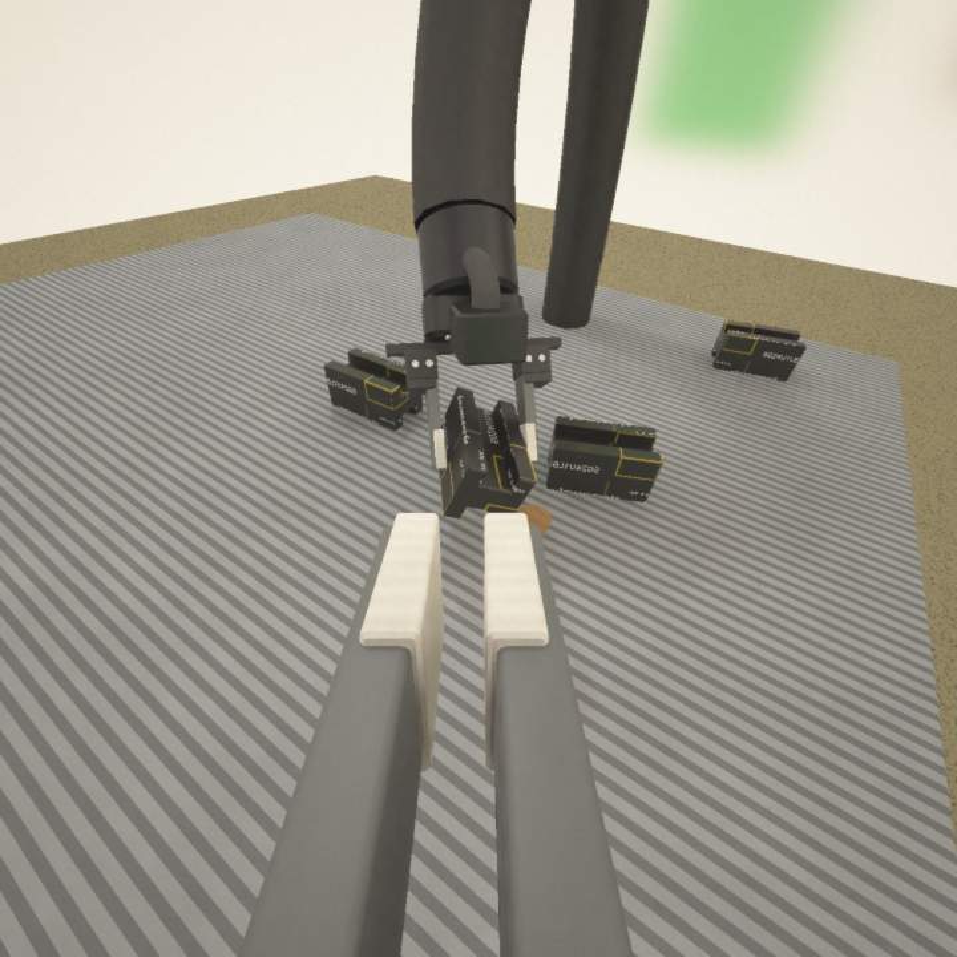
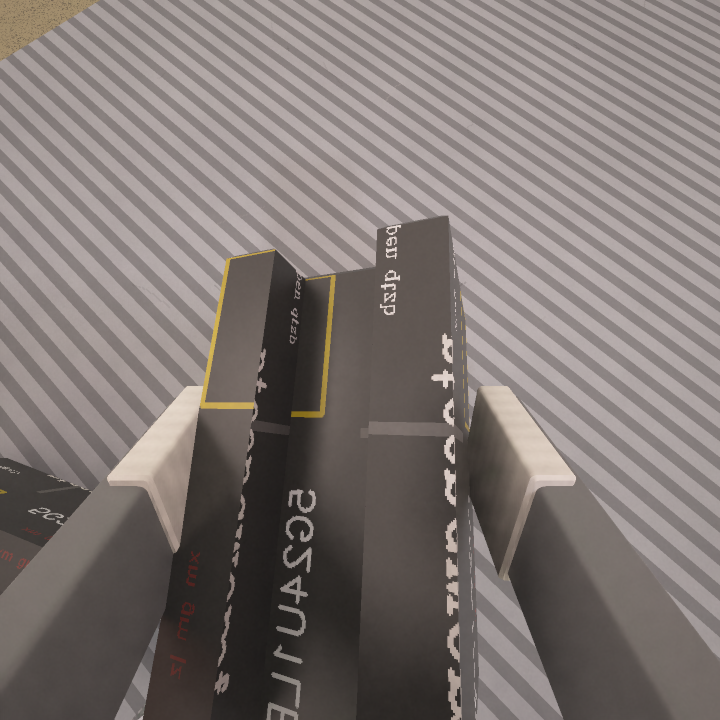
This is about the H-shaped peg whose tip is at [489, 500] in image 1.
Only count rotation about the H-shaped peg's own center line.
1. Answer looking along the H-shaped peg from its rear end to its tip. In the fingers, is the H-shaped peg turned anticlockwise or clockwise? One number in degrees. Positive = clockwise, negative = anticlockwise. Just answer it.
-20
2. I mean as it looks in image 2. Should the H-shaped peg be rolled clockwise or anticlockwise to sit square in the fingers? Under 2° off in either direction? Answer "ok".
clockwise
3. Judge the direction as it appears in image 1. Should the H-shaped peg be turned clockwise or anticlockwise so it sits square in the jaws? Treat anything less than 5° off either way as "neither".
anticlockwise
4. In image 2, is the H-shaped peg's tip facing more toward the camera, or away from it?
away
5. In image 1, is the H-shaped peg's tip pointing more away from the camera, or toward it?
toward
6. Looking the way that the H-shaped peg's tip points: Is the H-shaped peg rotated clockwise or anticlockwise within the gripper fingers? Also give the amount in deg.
20° anticlockwise
